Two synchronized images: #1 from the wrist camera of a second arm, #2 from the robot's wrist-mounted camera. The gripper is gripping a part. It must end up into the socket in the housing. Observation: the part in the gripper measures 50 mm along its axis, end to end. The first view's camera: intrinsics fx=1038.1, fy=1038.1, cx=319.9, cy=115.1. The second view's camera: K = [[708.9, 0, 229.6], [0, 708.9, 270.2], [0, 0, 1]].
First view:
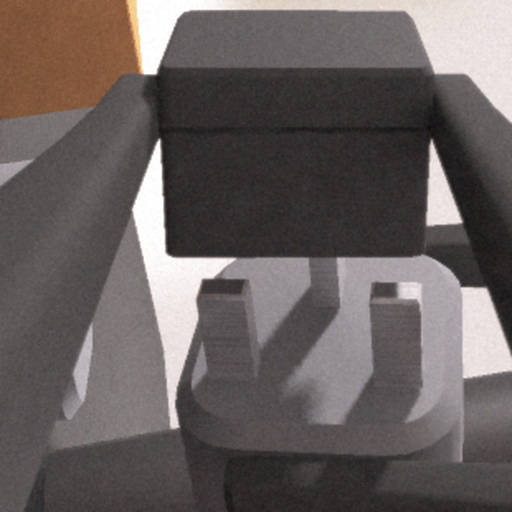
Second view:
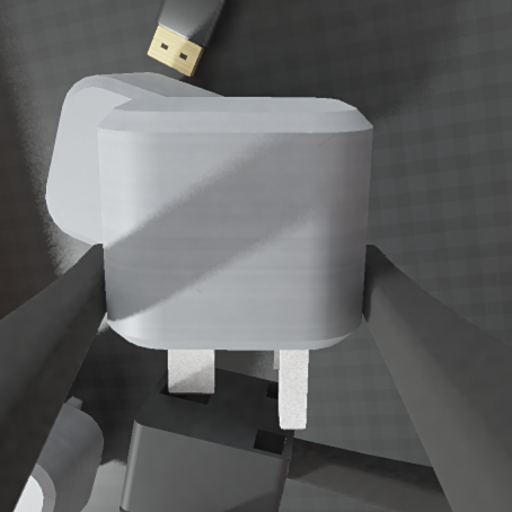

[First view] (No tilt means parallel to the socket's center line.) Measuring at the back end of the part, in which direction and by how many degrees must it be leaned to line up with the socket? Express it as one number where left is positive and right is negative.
+4.4°
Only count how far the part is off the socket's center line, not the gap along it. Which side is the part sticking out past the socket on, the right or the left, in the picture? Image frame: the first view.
right
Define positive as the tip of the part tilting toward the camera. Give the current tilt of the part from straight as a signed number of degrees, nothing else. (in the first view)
10.1
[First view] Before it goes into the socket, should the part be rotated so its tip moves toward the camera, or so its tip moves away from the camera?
It should be rotated so its tip moves away from the camera.
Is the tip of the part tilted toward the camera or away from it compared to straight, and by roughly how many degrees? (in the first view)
Toward the camera, 10.1°
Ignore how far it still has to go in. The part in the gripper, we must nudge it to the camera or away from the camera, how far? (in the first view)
Away from the camera, 1.3 mm.
